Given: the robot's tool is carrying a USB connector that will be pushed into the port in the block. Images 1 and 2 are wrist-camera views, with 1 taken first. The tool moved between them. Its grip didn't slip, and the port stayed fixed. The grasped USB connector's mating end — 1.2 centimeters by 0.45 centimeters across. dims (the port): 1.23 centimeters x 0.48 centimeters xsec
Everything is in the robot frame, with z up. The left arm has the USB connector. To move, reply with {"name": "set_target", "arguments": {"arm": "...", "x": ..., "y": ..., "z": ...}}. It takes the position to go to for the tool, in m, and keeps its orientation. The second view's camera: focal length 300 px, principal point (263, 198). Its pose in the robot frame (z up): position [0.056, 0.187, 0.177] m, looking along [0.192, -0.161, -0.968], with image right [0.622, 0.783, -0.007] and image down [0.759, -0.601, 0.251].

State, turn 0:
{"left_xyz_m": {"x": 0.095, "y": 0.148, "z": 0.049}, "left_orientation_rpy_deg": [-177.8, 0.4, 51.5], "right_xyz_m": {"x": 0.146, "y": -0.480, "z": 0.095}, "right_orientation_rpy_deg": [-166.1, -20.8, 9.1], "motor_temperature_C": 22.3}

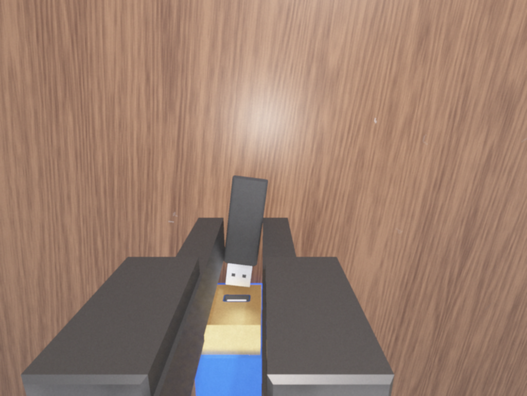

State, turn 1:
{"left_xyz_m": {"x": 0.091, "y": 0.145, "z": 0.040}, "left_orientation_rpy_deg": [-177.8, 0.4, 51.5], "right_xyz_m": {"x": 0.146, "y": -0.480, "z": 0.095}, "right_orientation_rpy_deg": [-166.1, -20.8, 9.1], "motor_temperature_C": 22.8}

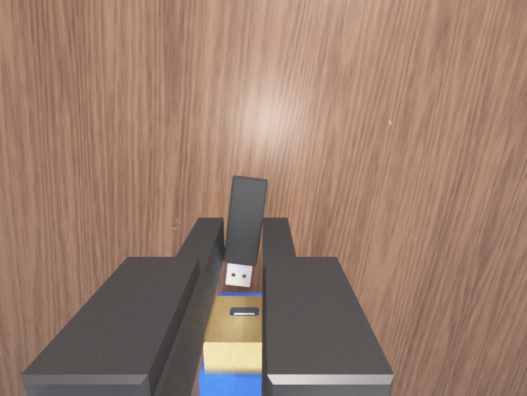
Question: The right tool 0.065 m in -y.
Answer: {"name": "set_target", "arguments": {"arm": "right", "x": 0.146, "y": -0.545, "z": 0.095}}
